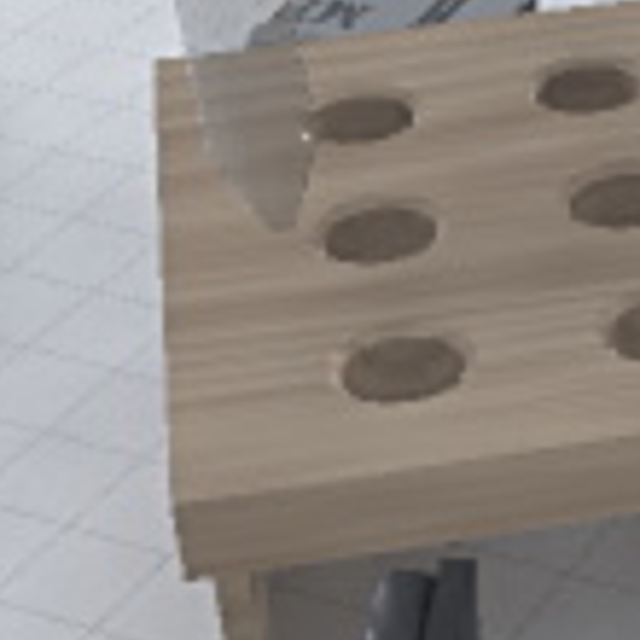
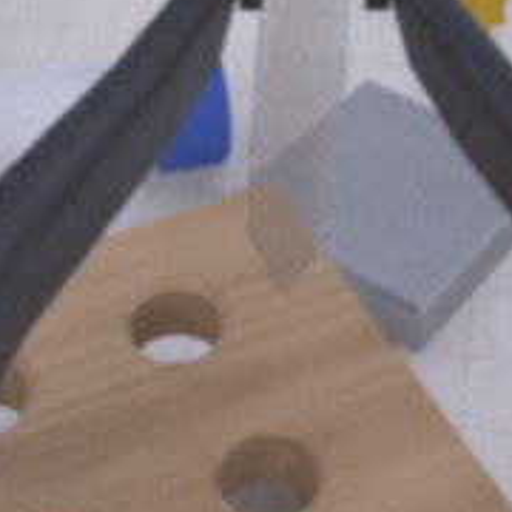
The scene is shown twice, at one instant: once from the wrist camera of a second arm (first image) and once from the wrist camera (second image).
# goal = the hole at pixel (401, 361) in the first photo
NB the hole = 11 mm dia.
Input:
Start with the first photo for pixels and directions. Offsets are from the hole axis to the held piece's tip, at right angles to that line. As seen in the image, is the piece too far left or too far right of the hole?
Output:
Too far left

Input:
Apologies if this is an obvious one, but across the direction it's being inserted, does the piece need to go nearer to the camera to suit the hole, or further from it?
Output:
nearer

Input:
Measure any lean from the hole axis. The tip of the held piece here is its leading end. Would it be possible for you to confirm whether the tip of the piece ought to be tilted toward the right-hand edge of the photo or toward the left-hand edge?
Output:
It ought to be tilted toward the left-hand edge.
